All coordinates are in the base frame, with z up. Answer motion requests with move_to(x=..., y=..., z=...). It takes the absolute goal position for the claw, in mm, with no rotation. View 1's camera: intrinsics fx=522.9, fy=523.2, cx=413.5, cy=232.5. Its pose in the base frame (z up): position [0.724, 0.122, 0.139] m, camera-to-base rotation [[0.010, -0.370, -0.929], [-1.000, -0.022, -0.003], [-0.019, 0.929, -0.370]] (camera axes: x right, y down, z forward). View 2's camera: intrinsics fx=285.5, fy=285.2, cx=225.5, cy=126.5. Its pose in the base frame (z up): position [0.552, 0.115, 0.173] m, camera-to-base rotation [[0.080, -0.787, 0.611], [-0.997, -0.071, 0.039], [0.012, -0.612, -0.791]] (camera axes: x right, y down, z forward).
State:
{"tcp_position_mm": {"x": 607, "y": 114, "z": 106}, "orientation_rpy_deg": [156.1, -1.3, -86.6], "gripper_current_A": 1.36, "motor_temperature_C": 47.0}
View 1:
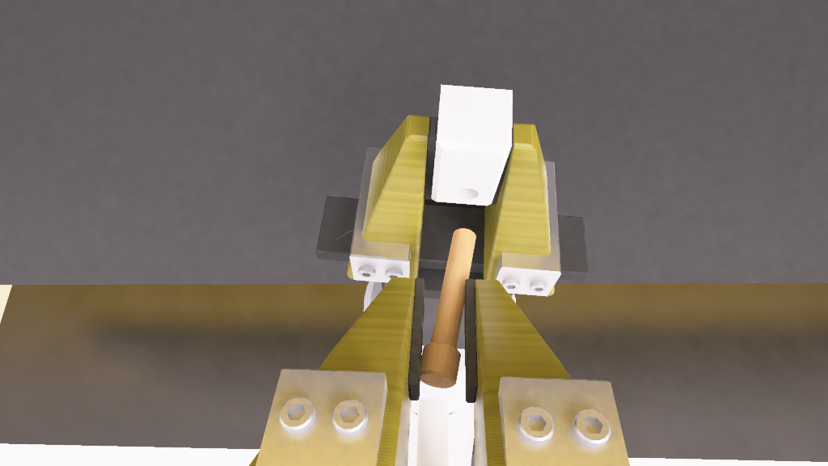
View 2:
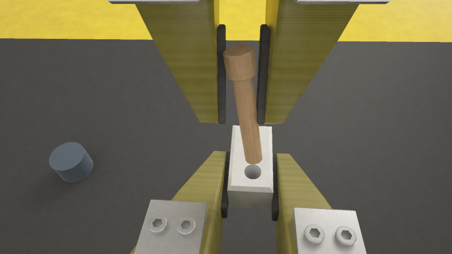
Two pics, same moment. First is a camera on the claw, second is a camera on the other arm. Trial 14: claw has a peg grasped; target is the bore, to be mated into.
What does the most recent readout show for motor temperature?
47.0 C
